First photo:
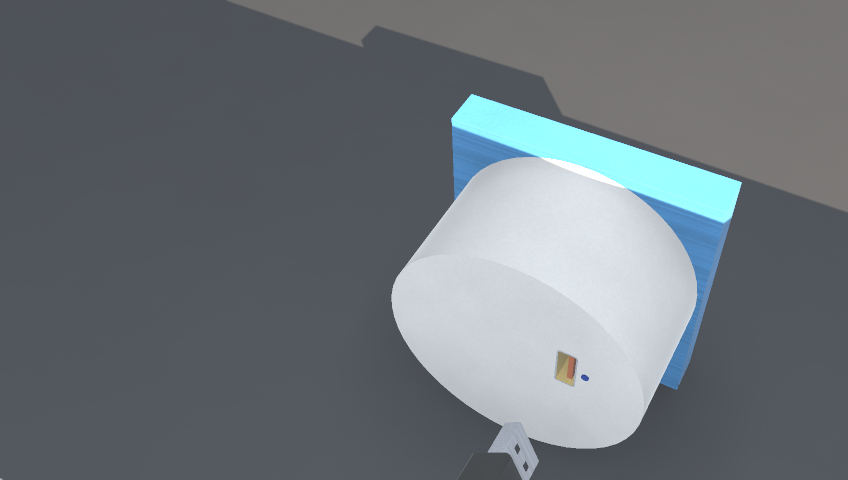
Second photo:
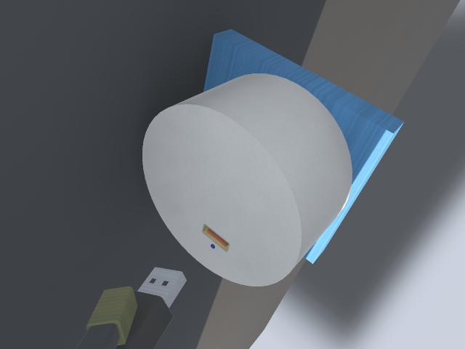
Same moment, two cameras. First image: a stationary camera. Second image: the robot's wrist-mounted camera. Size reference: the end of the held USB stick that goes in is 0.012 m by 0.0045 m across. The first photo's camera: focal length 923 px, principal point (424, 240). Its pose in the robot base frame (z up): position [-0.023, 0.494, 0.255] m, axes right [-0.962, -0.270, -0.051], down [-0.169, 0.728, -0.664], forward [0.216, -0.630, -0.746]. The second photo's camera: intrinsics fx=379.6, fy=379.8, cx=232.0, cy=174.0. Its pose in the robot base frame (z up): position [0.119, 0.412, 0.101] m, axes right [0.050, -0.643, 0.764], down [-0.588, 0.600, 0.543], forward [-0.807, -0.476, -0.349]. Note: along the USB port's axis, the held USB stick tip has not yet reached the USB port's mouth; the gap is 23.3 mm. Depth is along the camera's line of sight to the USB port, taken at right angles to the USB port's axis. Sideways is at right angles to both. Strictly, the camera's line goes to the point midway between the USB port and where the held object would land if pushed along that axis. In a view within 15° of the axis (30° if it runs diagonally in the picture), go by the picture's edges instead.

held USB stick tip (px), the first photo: (522, 441)
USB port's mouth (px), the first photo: (565, 368)
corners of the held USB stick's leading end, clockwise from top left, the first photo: (504, 421), (521, 421), (539, 461), (523, 461)
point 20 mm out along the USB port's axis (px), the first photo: (530, 431)
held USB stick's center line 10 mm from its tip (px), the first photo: (506, 470)
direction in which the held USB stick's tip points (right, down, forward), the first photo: [0.45, -0.50, 0.74]
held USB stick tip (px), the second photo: (170, 273)
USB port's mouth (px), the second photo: (215, 237)
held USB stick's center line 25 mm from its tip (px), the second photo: (125, 339)
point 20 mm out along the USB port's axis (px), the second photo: (178, 269)
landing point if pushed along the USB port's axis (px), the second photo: (214, 236)
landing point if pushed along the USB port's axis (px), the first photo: (563, 368)
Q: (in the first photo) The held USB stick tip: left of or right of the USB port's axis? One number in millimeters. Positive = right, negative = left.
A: -0.5
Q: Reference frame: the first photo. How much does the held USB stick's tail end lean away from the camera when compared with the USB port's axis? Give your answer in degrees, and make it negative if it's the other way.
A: -14
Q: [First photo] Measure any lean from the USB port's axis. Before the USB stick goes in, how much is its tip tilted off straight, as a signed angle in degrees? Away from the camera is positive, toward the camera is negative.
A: +14°
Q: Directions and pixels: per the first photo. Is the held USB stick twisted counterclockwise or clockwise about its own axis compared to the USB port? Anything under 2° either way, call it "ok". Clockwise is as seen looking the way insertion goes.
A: counterclockwise
